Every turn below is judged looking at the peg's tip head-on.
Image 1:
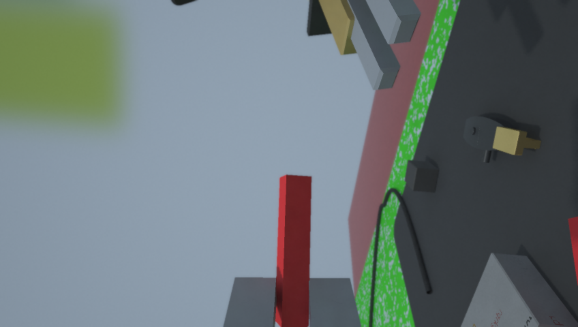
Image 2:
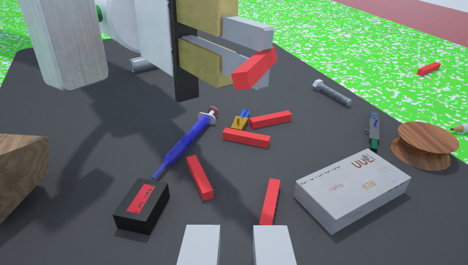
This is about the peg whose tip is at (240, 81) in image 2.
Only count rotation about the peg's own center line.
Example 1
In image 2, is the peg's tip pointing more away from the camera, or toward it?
toward

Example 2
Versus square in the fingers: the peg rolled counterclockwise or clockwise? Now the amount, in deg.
17 degrees counterclockwise

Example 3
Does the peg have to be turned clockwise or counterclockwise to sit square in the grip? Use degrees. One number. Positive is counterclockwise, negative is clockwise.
-17
